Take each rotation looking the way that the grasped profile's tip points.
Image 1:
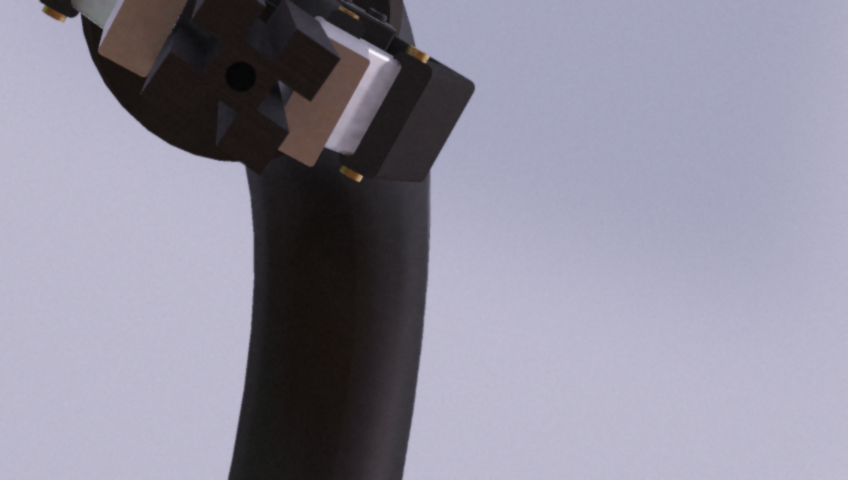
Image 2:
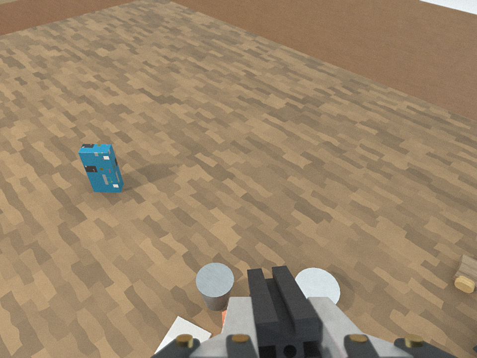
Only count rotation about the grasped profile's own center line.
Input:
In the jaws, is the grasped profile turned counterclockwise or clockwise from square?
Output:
counterclockwise
